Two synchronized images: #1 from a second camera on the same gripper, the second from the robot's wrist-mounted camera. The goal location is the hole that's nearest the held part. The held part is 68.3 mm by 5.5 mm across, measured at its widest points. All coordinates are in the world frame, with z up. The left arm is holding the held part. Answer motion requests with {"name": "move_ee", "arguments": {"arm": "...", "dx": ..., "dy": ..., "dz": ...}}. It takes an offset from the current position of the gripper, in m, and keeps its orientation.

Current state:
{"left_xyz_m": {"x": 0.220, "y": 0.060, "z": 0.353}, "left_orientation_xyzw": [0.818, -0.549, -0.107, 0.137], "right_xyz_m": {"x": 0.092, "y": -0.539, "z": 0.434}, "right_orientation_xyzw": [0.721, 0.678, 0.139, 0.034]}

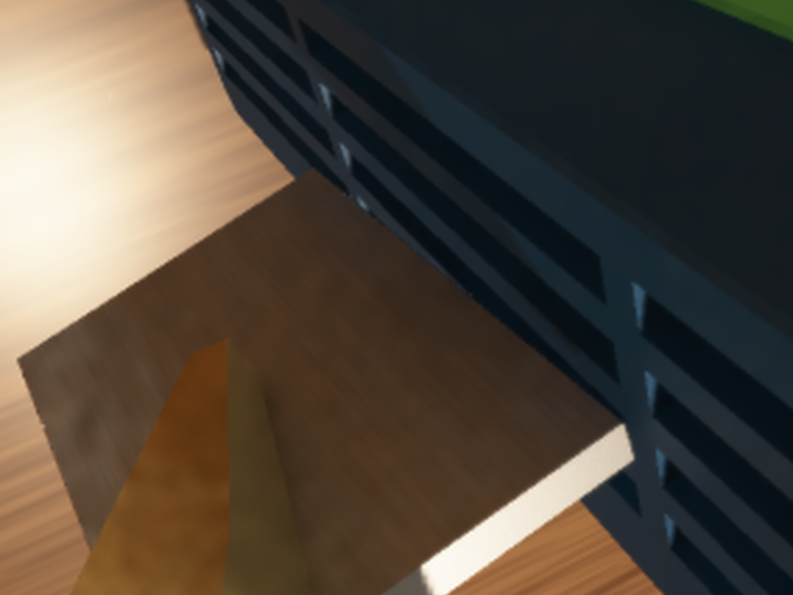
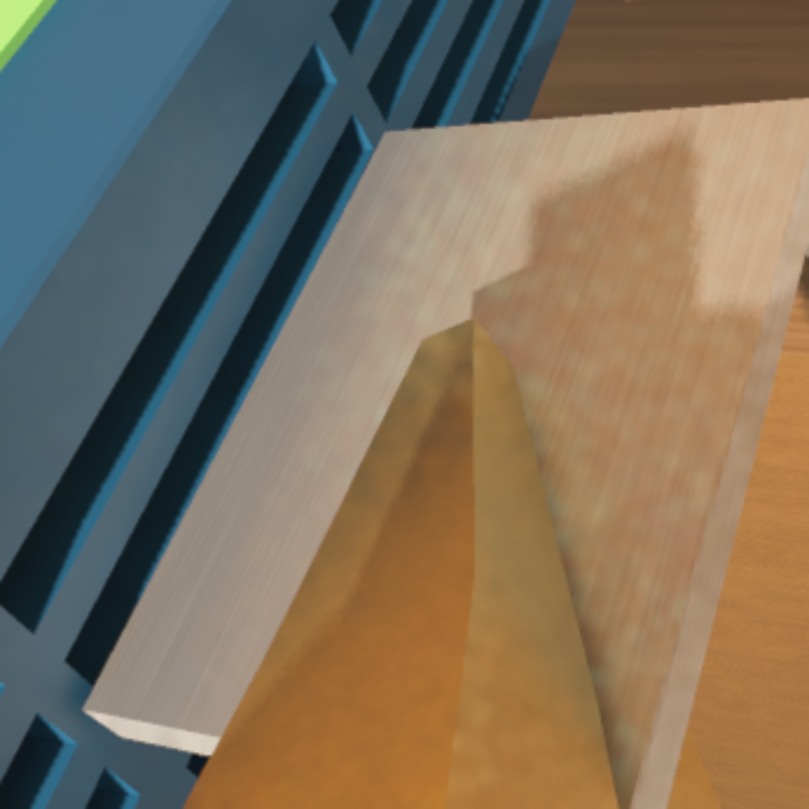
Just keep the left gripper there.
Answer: {"name": "move_ee", "arguments": {"arm": "left", "dx": 0.000, "dy": 0.000, "dz": 0.000}}
